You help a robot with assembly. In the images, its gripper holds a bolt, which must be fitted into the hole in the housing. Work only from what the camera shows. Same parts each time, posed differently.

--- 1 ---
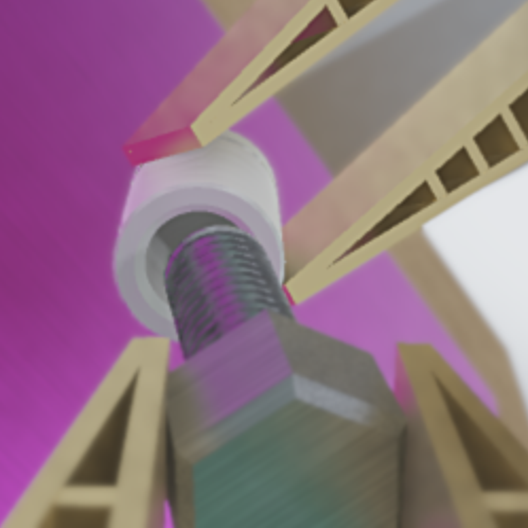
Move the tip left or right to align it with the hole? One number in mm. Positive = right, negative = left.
-1.8

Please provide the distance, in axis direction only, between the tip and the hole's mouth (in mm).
10.7 mm

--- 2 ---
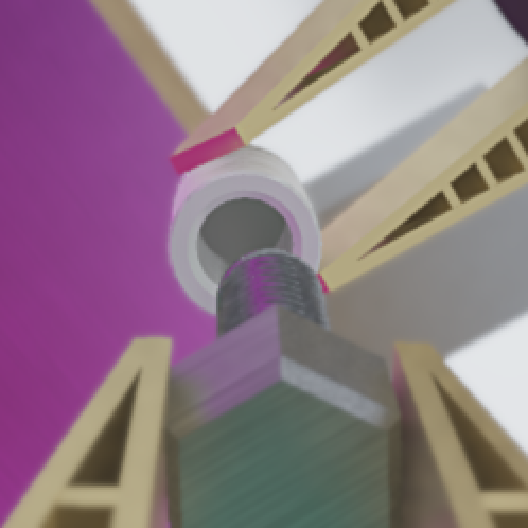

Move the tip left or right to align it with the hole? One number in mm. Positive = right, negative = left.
-1.7

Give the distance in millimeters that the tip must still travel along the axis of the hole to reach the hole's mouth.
Unclear when looking along the axis: about 21 to 37 mm. A look from the side would settle it.
